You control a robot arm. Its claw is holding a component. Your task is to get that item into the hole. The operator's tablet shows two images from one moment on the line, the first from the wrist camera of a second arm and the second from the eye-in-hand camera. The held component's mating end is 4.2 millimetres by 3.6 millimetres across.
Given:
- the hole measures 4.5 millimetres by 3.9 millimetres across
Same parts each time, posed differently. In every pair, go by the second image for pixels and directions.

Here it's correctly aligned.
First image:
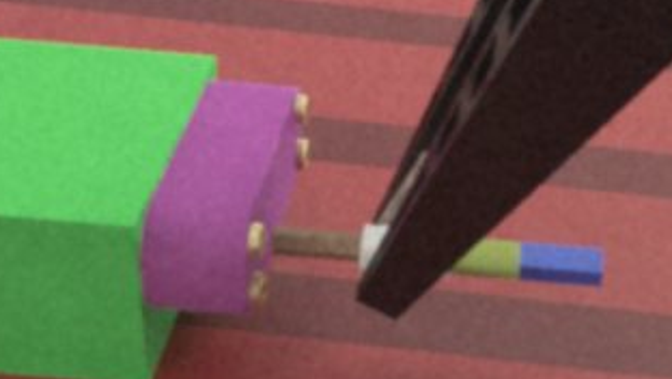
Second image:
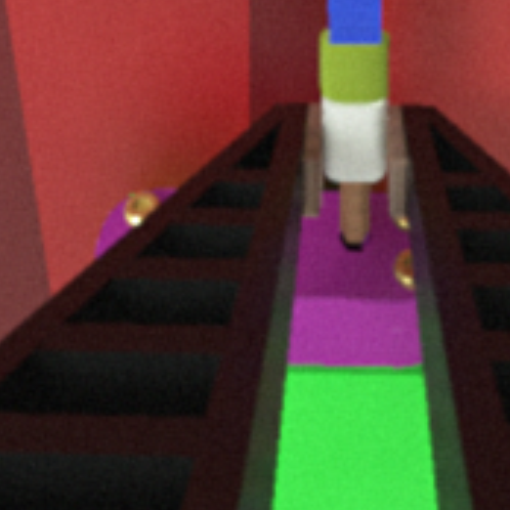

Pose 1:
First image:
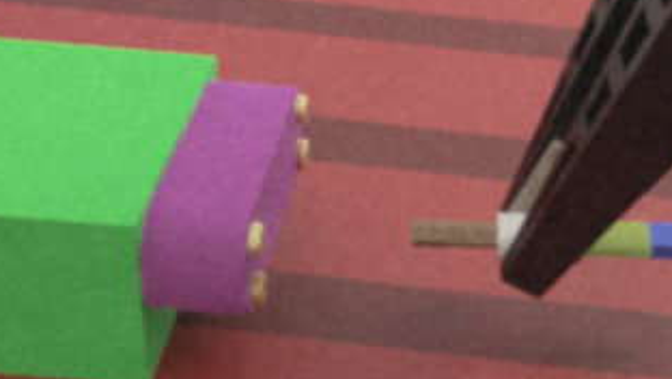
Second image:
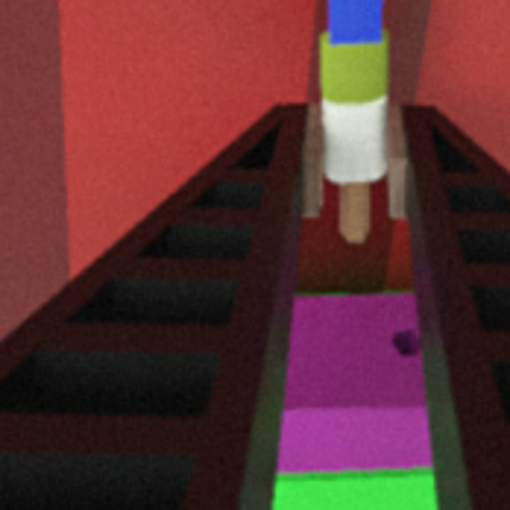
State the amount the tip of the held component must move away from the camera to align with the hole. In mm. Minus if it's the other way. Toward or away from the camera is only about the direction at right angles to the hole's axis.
-0.5
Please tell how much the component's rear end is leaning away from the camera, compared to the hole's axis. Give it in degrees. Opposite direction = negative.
-2
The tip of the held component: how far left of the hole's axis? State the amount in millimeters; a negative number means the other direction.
9.0
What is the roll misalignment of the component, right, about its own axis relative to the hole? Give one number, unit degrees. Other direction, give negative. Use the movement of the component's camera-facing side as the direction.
1

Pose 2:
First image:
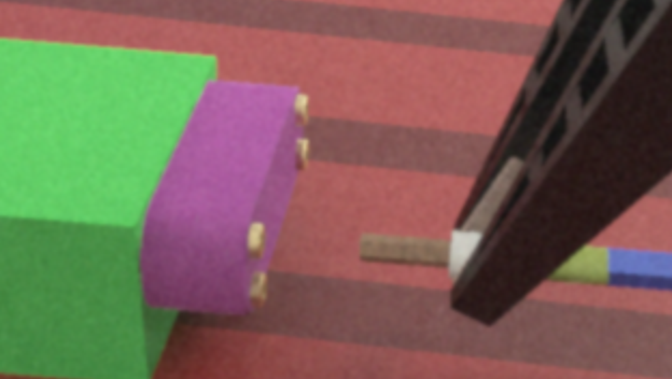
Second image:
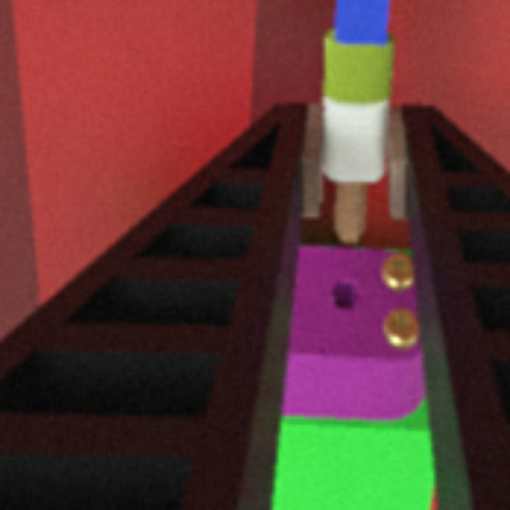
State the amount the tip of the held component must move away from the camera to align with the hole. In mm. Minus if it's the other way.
0.0
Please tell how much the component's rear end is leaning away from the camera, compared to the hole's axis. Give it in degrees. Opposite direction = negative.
0
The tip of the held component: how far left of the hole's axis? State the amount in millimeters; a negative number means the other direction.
0.1
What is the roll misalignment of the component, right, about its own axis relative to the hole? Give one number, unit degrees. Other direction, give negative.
0

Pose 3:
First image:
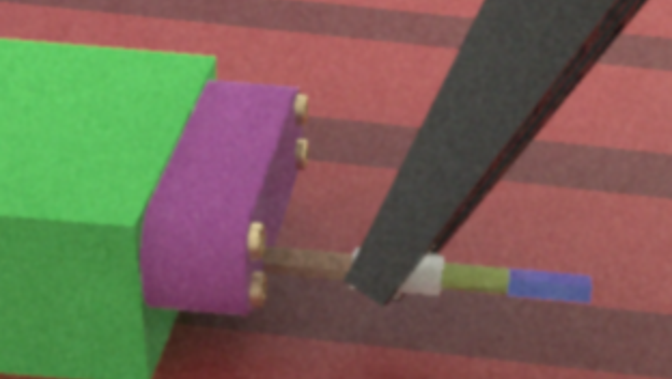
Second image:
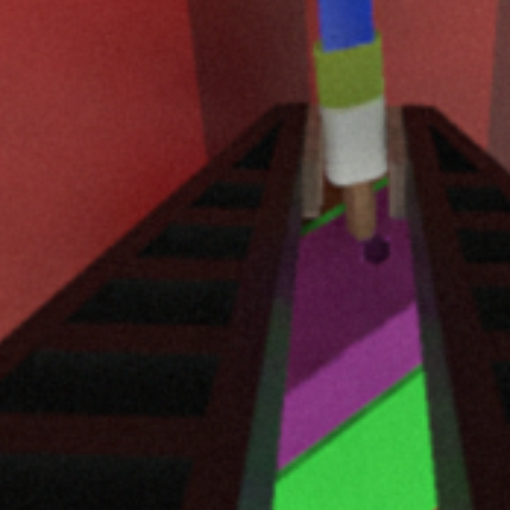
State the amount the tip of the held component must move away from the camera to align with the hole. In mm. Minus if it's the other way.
-3.1
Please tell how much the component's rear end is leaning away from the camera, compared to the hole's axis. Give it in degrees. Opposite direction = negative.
0
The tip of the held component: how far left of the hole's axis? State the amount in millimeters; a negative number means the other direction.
1.7
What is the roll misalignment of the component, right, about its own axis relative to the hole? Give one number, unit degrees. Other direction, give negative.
-20
